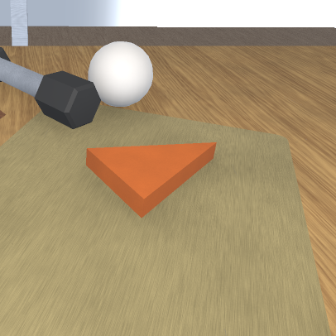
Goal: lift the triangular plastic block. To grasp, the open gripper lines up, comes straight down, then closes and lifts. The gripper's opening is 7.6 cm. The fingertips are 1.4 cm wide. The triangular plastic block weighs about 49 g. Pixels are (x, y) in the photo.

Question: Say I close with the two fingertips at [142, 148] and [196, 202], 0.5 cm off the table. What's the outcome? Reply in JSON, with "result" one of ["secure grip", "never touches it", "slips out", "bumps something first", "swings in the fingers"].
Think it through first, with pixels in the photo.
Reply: Way in: clear.
The fingers overlap it by 1.0 cm from their tips.
Width at the pads: 4.4 cm
Once gripped, the pads press on it about 20° from head-on.
Weight: about 49 g
Center of mass: [149, 169], 1.2 cm horizontally from the middle of where it's gripped
The pads can hold that.
Answer: {"result": "secure grip"}
